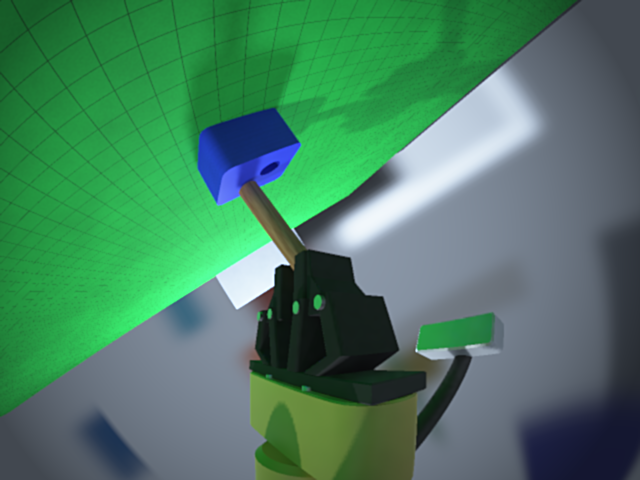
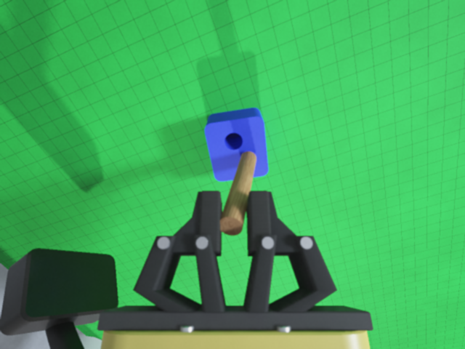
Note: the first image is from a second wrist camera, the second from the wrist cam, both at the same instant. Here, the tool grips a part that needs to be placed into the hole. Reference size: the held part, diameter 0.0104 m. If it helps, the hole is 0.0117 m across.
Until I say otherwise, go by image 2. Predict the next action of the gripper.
Swing the part's back end 10 deg right, pivoting on its tip. Shift the part 8.7 mm left and 11.8 mm to the near side. Then push it straight in.
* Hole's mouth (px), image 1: (270, 168)
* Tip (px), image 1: (247, 188)
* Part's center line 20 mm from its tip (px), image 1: (269, 218)
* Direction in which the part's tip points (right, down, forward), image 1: [-0.60, -0.78, 0.17]
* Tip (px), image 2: (248, 158)
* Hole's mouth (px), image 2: (233, 141)
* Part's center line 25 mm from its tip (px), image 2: (243, 178)
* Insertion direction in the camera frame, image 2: [0.00, -0.48, 0.88]
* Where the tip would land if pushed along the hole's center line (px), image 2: (248, 157)
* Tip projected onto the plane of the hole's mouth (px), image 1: (245, 184)
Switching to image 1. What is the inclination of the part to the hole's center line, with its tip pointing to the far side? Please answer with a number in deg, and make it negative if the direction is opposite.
9
